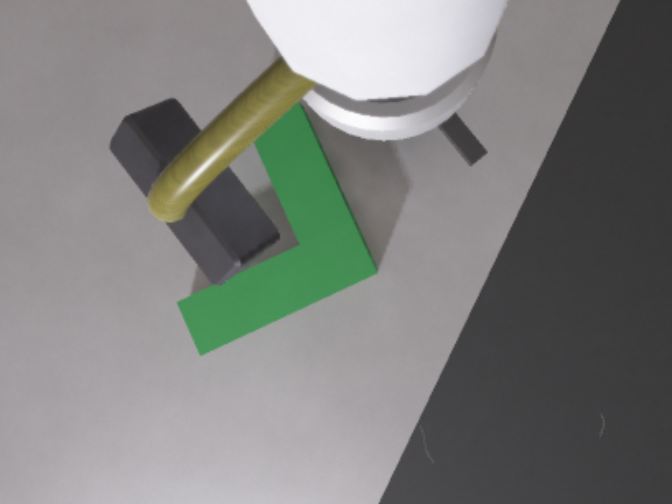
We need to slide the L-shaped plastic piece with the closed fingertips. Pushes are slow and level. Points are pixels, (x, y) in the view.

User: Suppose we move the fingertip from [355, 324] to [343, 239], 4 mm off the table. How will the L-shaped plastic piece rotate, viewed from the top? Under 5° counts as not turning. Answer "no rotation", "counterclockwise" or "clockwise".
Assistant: counterclockwise
